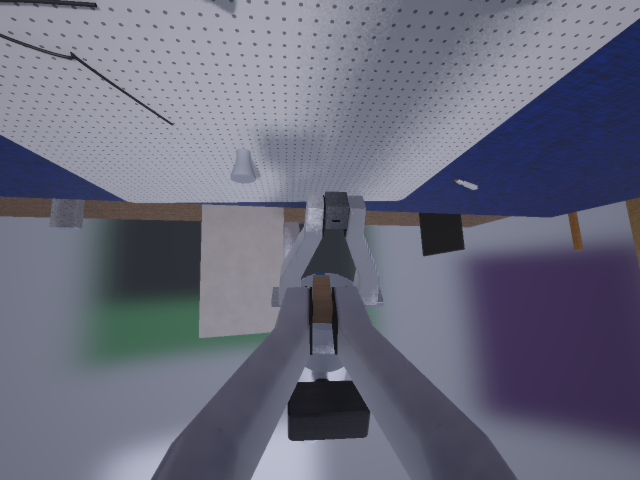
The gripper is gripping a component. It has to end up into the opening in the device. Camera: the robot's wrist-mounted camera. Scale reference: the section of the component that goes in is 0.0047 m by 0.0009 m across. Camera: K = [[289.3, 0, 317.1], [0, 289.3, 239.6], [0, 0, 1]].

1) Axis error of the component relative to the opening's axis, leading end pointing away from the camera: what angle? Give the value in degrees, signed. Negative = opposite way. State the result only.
+20
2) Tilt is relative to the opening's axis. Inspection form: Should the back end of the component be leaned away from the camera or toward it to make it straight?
The back end should be leaned 20° away from the camera.
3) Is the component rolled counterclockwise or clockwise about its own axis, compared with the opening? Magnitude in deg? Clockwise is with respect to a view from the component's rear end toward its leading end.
Can't tell exactly from this view: probably between 15° clockwise and 24° counterclockwise. A closer look or another angle would help.
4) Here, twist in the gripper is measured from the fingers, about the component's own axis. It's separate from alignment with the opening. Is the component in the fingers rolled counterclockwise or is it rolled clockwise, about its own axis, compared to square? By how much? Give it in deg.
Can't tell exactly from this view: somewhere between 9° clockwise and 29° counterclockwise. A closer look or another angle would help.
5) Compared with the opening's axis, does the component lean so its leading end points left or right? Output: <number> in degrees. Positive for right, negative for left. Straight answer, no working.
-1
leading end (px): (320, 273)
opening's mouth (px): (336, 220)
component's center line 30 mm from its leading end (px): (322, 311)
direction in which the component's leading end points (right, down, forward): [-0.02, -0.38, 0.93]
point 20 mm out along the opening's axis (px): (339, 243)
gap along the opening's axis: 40.8 mm
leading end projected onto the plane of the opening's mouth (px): (317, 221)
